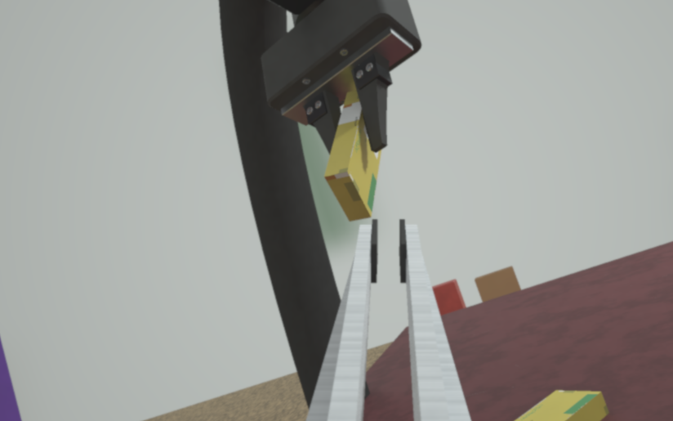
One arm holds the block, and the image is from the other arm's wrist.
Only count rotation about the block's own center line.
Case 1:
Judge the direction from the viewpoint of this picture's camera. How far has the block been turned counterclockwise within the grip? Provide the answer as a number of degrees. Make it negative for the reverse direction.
-19.7

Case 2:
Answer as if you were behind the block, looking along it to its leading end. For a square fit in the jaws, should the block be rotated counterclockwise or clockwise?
Clockwise

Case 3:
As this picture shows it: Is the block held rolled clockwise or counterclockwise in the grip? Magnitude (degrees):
Clockwise, 19.7 degrees
